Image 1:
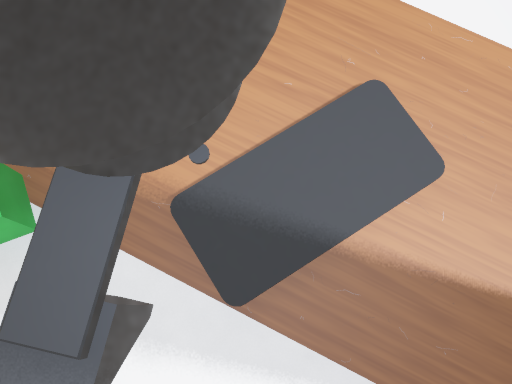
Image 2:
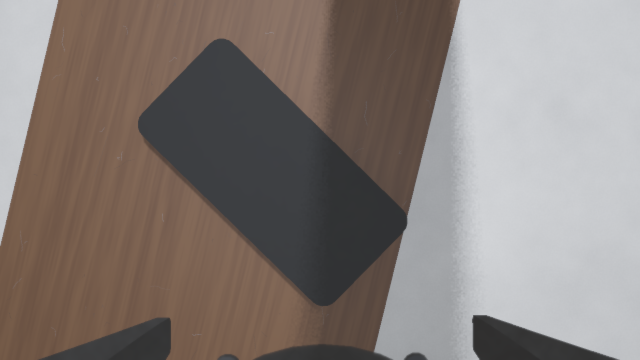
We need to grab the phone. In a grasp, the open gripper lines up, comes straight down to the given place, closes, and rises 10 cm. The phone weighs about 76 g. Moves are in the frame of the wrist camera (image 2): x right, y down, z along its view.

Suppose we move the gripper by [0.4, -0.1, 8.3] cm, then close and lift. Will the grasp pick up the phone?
No

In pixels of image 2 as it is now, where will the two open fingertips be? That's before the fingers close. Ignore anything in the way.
[230, 277] and [425, 275]

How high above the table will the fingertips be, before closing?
0.7 cm
